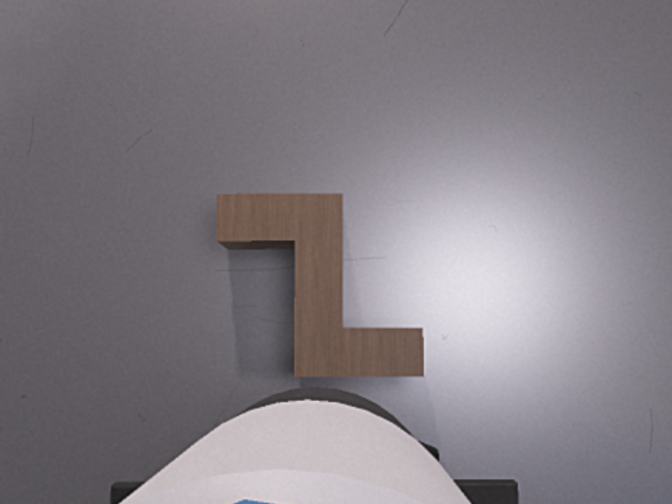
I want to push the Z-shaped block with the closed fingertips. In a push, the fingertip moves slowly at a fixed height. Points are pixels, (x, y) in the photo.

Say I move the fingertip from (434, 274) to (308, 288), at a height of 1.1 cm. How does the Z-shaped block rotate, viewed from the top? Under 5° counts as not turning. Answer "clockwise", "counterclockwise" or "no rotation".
no rotation
